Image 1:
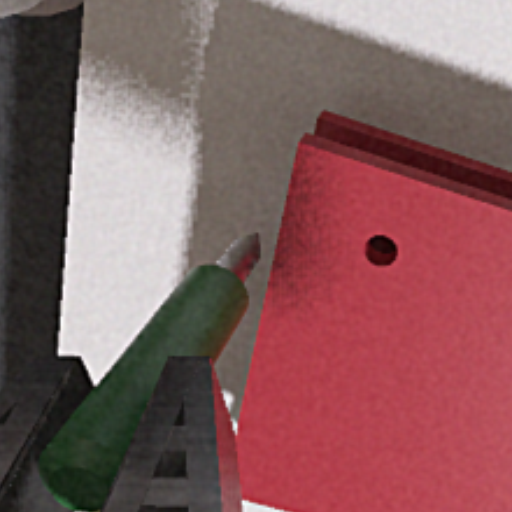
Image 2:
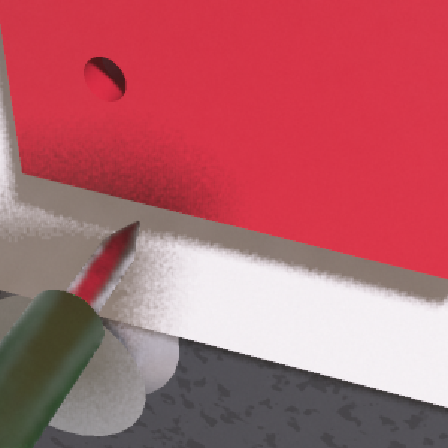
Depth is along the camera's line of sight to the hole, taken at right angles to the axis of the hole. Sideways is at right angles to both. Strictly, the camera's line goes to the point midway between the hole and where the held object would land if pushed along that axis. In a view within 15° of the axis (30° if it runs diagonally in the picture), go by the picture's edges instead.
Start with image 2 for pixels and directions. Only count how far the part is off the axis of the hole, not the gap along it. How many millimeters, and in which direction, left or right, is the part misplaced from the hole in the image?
15.2 mm, right

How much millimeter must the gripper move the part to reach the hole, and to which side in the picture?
15.2 mm to the left

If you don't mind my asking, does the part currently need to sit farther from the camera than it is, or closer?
closer

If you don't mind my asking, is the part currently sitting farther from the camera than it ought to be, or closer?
farther

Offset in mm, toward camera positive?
-15.1 mm
